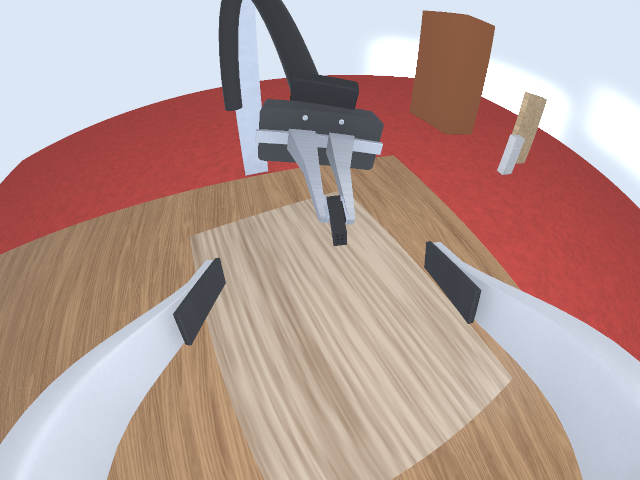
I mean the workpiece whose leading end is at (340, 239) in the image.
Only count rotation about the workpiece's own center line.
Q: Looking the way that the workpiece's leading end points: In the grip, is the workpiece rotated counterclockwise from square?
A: no
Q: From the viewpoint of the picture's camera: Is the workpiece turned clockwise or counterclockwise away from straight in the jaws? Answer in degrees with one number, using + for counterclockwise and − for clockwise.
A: 14
